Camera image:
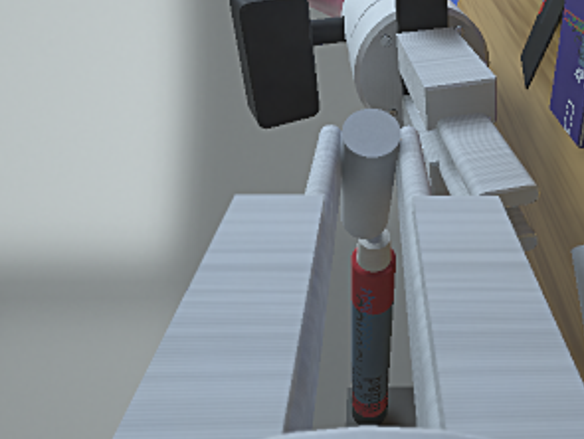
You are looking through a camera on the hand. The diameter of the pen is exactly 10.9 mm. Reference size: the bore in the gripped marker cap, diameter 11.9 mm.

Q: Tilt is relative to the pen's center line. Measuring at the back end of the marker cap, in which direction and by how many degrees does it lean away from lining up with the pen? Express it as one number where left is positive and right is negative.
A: -2°
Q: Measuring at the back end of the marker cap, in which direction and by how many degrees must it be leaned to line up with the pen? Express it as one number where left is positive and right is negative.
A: +2°
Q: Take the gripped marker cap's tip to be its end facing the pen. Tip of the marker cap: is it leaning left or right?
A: Left.
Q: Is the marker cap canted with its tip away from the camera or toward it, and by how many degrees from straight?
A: Tip away from the camera, 17°
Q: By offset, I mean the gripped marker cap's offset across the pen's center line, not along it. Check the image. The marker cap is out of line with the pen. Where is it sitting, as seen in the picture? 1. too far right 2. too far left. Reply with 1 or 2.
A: 2
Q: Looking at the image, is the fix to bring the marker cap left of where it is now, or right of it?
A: The fix is to bring it right.
